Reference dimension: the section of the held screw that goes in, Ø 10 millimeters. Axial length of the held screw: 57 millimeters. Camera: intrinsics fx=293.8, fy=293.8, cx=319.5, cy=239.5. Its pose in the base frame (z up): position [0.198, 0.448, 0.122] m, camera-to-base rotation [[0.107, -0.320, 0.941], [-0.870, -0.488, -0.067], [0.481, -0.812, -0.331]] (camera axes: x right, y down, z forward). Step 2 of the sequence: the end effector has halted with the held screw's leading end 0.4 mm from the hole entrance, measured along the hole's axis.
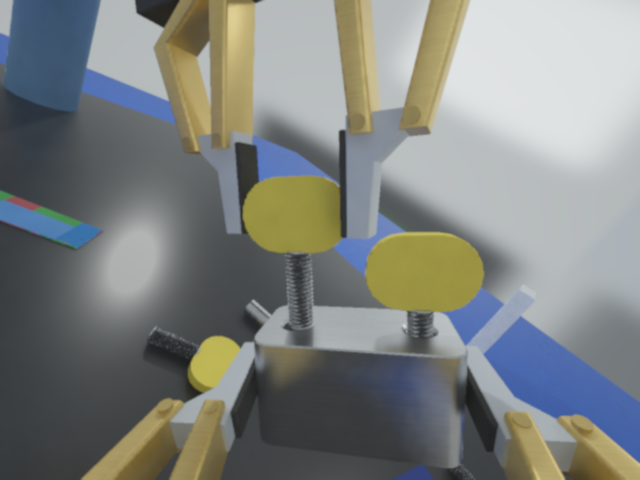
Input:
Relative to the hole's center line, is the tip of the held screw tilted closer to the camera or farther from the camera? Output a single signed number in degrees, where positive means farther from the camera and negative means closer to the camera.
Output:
+0.6

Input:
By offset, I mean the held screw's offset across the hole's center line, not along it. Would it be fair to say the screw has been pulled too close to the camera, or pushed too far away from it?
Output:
pulled

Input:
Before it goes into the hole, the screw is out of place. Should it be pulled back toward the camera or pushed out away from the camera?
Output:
Pushed out

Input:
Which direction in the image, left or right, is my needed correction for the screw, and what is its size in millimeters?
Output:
Left, 2 mm

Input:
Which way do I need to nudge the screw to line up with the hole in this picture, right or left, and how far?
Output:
Left, 2 mm

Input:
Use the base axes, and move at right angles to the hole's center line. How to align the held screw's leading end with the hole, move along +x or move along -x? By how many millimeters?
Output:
+x, 2 mm

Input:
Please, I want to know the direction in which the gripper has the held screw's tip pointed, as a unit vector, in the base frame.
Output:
[-0.15, -0.52, -0.84]

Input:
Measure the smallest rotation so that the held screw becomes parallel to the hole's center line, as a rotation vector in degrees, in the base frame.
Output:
[0, 1, 0]

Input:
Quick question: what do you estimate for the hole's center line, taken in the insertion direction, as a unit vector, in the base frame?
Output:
[-0.16, -0.52, -0.84]

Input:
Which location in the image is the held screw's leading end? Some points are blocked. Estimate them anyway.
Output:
(301, 324)

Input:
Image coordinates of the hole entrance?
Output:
(296, 323)

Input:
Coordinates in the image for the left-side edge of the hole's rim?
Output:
(283, 324)

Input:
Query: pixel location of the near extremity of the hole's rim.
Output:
(296, 329)

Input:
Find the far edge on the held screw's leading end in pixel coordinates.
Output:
(301, 319)

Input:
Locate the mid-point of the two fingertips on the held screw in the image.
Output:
(296, 233)

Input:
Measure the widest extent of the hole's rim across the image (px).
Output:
27 px

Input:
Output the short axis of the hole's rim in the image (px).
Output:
12 px

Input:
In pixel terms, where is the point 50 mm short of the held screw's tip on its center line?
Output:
(295, 196)

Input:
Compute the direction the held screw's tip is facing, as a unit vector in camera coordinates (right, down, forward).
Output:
[0.03, 0.99, 0.17]

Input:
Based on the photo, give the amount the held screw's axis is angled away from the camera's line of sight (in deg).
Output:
64.4°

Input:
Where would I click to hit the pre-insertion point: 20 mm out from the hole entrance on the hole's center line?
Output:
(294, 275)

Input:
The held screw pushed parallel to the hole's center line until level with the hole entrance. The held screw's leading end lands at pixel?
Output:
(301, 325)

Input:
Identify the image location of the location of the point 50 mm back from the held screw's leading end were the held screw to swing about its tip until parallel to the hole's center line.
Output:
(296, 196)
